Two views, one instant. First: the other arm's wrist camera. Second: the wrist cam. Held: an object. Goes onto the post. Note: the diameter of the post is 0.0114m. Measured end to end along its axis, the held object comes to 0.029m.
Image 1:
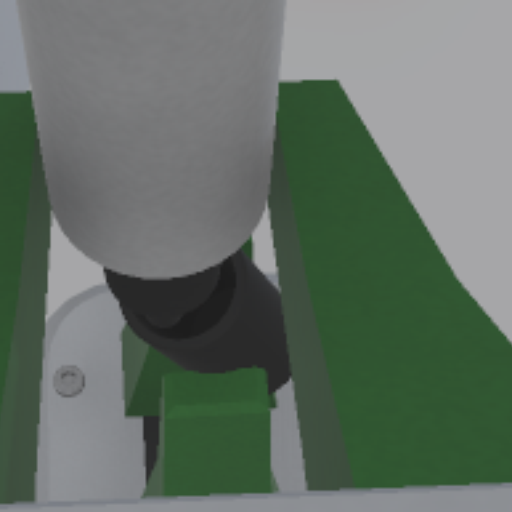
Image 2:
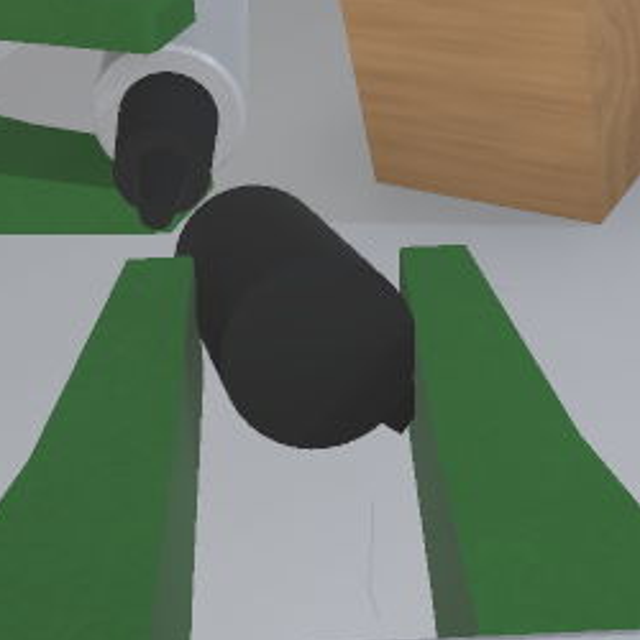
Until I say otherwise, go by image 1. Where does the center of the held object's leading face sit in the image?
(181, 283)
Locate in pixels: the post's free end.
(163, 311)
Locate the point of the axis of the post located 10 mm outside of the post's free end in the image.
(165, 356)
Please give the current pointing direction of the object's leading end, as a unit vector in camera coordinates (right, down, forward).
[-0.29, -0.31, -0.90]
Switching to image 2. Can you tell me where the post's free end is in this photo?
(156, 215)
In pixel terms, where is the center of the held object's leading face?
(251, 262)
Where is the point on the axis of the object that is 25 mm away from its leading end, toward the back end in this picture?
(308, 338)
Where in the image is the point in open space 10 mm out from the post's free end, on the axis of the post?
(149, 266)
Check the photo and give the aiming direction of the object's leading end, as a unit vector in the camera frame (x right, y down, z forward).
[-0.21, -0.28, 0.94]
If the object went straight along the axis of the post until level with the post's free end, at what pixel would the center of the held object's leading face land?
(252, 191)
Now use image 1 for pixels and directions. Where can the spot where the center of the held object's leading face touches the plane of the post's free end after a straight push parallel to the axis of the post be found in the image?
(180, 219)
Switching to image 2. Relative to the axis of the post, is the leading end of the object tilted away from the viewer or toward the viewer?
away
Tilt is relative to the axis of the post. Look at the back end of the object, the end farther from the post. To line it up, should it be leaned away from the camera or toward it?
Away
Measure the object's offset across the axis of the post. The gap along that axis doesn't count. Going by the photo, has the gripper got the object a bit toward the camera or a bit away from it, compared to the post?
A bit toward the camera, 3.5 mm.
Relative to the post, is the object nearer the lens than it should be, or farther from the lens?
Nearer
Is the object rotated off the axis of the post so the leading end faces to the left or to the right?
left
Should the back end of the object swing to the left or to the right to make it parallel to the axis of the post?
left
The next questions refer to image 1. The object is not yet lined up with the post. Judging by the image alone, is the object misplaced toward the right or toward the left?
Toward the right
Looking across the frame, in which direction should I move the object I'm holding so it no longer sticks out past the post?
To the left.
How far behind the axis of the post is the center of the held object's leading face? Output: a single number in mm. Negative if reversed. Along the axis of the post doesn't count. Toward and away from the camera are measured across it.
9.9
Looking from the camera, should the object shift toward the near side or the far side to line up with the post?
Near side
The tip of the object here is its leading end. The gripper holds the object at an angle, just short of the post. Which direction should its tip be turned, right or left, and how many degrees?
Right, 16.3 degrees
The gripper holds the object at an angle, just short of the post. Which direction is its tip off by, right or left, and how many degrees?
Left, 16.3 degrees
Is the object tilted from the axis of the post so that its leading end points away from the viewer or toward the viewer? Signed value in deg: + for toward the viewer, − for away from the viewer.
11.9
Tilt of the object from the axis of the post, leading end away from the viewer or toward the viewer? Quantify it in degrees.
toward, 11.9 degrees
